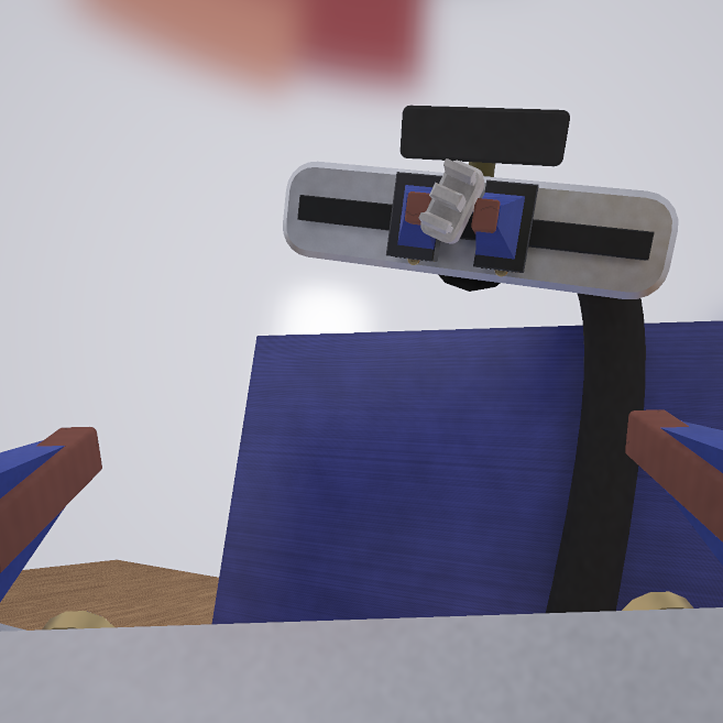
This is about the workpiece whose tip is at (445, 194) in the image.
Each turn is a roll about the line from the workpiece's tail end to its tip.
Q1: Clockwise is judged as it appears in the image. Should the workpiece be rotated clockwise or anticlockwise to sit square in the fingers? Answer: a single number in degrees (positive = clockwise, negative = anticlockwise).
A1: -17.8
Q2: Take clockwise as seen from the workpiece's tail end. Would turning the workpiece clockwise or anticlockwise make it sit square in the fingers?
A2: clockwise
